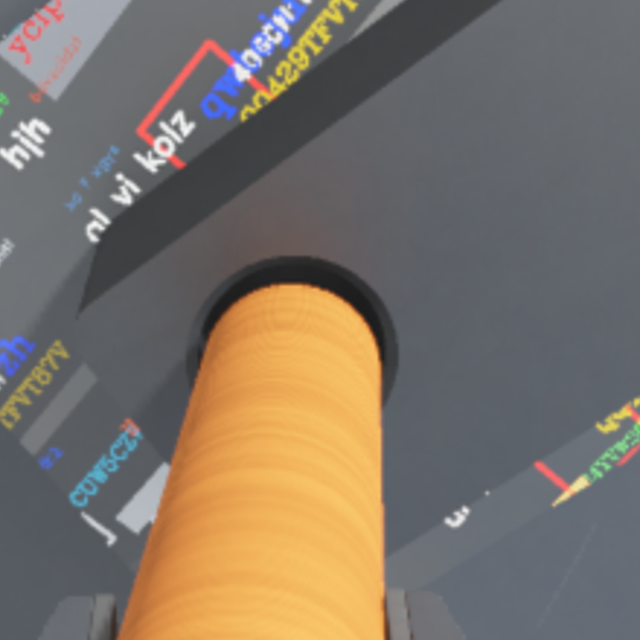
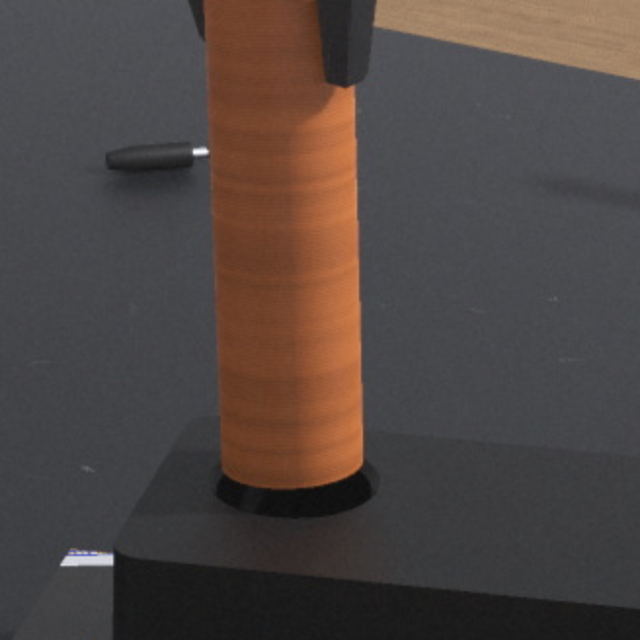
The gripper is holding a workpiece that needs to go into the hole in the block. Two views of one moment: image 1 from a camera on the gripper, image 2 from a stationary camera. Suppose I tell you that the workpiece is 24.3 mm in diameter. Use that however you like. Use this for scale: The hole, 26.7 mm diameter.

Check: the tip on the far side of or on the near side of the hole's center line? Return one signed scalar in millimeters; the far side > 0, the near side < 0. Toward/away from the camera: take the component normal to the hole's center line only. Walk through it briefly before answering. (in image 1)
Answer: Image 1: tip at (291, 370), hole at (292, 360)
Image 2: tip at (292, 461), hole at (294, 479)
Let g be the gap along the axis, d the offset away from image 1's camera, and s the offset to the right in image 1
s ≈ -0.3 mm
In image 1 it looks 1.4 mm out along the axis: 0.33 g + 0.94 d = 1.4
In image 2 it looks 3.0 mm out along the axis: 0.9 g - 0.34 d - 0.28 s = 3.0
Solving: g = 3.4 mm, d = 0.3 mm
Answer: 0.3
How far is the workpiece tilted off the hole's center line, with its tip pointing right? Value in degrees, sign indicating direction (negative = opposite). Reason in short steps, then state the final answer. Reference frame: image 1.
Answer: Tip at (291, 370)
50 mm back along its center line: (269, 527)
If it were straight, that would be at (310, 527)
The difference has a component of 41.2 px left
At about 9.28 px/mm, that's 41.2 / 9.28 = 4.4 mm
Its back end leans asin(4.4 / 50) = 5° that way, so its tip points right
Answer: 5
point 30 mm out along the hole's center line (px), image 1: (302, 442)
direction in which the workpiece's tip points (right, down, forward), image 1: [0.08, -0.47, 0.88]
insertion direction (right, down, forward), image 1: [-0.01, -0.47, 0.88]
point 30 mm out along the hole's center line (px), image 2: (300, 319)
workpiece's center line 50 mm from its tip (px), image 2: (284, 184)
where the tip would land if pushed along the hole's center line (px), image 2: (292, 479)
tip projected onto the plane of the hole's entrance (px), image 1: (290, 362)
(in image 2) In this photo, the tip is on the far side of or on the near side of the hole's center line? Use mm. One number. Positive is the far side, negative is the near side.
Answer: 0.0
